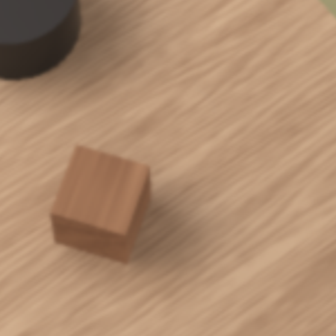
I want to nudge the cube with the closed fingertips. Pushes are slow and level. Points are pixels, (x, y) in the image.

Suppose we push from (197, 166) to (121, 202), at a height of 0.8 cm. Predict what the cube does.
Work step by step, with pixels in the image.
In the image, it goes mostly left.
The center of mass is at (101, 204). Projected to the push's height, it's at (102, 212).
The push's line passes through the center of mass.
Pushing left, through the center of mass, slides it with almost no turn.
Answer: It slides along with almost no turn.
